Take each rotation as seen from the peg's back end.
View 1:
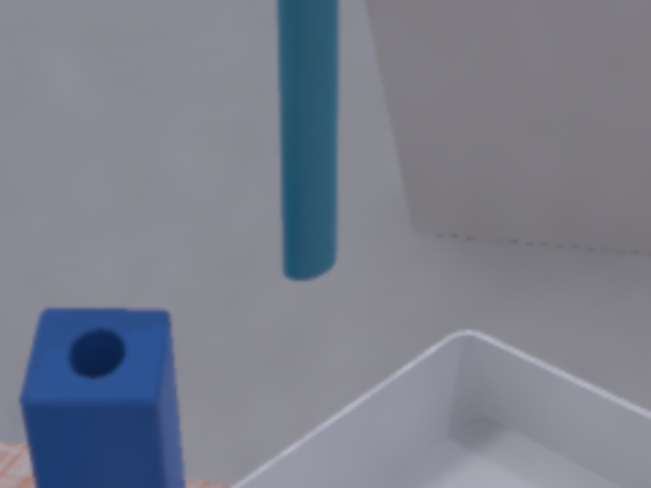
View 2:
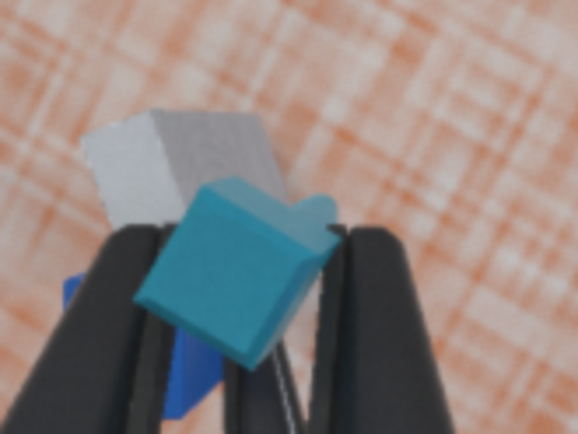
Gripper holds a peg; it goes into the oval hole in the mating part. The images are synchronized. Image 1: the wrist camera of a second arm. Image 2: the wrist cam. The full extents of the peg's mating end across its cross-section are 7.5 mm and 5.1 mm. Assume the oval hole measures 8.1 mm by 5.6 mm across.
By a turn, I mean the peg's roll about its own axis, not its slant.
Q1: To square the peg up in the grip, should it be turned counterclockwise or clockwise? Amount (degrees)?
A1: 31° counterclockwise
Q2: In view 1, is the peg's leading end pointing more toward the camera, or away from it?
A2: Away
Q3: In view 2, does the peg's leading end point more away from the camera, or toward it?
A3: Away
